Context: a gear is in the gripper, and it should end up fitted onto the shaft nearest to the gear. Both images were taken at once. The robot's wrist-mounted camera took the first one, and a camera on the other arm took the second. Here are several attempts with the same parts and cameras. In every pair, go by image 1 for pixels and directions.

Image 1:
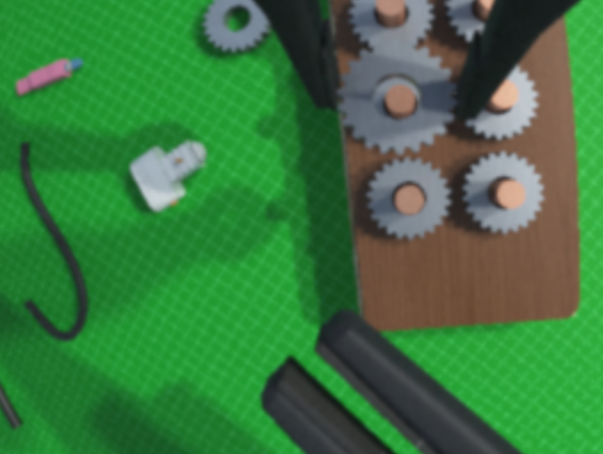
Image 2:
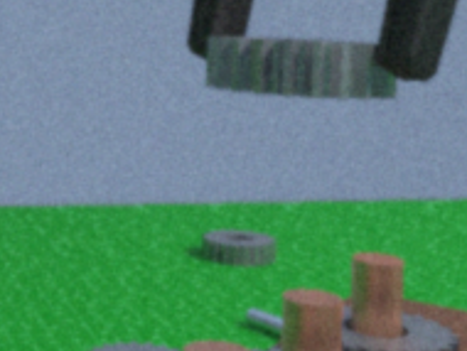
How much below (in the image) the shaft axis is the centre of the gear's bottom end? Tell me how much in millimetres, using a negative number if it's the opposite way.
7.1
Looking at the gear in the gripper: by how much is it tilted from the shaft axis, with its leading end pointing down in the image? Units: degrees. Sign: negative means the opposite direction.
0

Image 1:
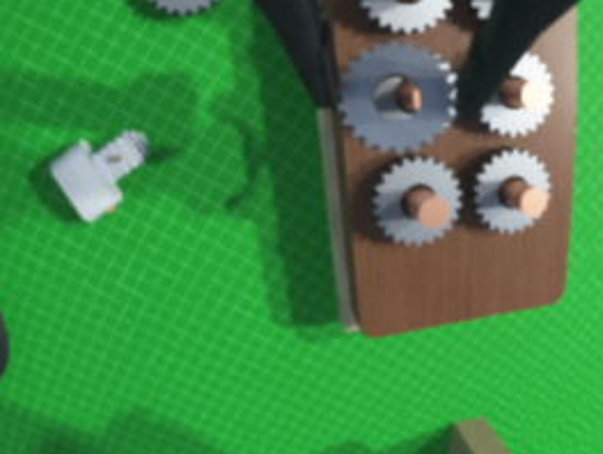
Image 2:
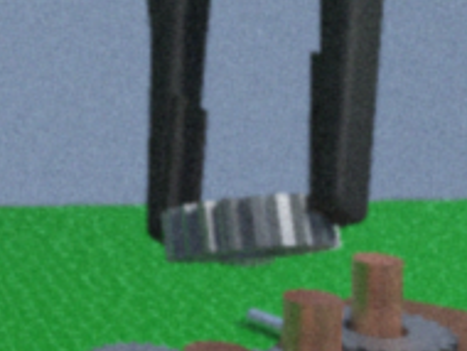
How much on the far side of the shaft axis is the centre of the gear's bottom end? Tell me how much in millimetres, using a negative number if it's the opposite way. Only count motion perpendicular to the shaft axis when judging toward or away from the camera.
-14.8
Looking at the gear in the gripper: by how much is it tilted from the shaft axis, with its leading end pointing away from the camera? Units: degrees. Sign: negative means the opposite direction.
18
